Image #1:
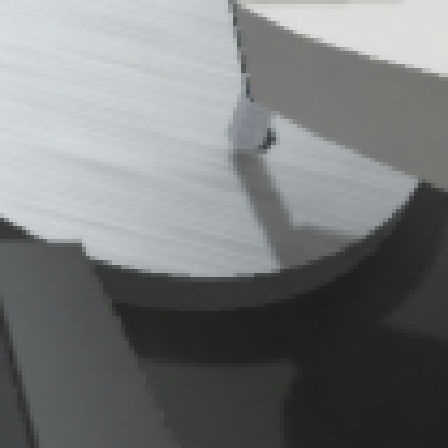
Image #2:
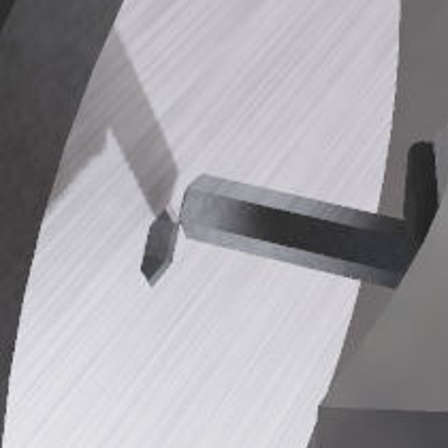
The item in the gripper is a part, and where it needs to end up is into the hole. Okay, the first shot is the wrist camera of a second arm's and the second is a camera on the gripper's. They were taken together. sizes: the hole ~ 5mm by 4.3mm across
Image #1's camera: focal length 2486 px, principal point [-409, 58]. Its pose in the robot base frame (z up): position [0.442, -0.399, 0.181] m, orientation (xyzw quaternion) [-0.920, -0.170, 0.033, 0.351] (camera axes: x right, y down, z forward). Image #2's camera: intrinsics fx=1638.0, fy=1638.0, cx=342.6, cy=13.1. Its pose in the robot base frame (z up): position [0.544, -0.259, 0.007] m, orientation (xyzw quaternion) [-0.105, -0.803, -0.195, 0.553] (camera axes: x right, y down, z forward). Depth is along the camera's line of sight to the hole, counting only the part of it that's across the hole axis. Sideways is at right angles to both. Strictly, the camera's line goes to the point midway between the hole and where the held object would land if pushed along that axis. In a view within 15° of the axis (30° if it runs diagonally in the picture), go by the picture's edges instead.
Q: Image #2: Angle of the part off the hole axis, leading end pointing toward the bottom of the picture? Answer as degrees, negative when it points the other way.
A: 1
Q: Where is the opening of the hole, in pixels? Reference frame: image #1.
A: [256, 134]
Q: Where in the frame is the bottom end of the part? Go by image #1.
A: [244, 139]
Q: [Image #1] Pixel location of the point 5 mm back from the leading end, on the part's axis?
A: [254, 111]
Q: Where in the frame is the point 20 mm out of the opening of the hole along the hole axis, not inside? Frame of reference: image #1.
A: [304, 18]
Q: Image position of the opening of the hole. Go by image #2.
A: [160, 245]
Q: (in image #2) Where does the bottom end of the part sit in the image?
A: [190, 204]
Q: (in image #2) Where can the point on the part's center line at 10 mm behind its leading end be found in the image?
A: [337, 239]
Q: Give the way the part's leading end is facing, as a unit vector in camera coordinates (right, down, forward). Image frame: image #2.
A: [-0.94, -0.18, 0.30]
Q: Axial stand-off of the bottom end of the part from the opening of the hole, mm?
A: 1.4 mm
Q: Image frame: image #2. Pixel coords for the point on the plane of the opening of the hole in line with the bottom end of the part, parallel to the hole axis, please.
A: [170, 199]
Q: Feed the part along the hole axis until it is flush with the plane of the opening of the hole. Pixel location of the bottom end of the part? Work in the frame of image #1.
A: [240, 147]
